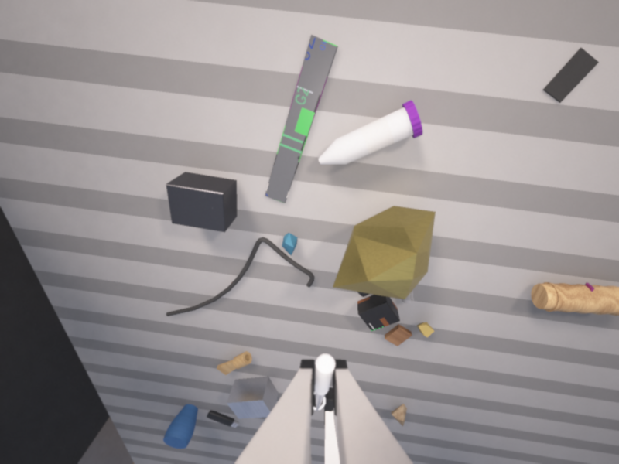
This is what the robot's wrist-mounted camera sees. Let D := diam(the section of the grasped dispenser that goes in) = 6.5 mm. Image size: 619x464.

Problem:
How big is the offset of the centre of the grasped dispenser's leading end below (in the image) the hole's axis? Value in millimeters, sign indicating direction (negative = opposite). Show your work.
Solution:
Leading end at (317, 409), hole at (317, 400)
Gap along the axis ≈ 7.3 mm
Pushed straight in, it lands at (317, 407)
Its miss has a component of 7.1 px down in the image
Scale that way ≈ 1.71 px/mm
Offset = 7.1 / 1.71 = 4.2 mm
=> 4.2
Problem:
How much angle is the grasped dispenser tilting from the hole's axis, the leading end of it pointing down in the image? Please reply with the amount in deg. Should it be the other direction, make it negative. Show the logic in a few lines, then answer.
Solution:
Leading end at (317, 409)
50 mm back along its center line: (320, 389)
If it were straight, that would be at (318, 432)
The difference has a component of 41.1 px up in the image
At about 2.32 px/mm, that's 41.1 / 2.32 = 17.7 mm
Its back end leans asin(17.7 / 50) = 21° that way, so its leading end points down in the image
=> 21
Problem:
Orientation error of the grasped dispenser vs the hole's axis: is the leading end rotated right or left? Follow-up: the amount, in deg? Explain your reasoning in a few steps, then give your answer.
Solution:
Leading end at (317, 409)
50 mm back along its center line: (320, 389)
If it were straight, that would be at (318, 432)
The difference has a component of 2.5 px right
At about 2.01 px/mm, that's 2.5 / 2.01 = 1.2 mm
Its back end leans asin(1.2 / 50) = 1° that way, so its leading end points left
=> Left, 1°
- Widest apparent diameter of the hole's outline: 14 px
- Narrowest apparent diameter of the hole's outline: 13 px
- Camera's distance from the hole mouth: 22.1 cm
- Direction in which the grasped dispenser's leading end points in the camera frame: [-0.03, 0.67, 0.74]
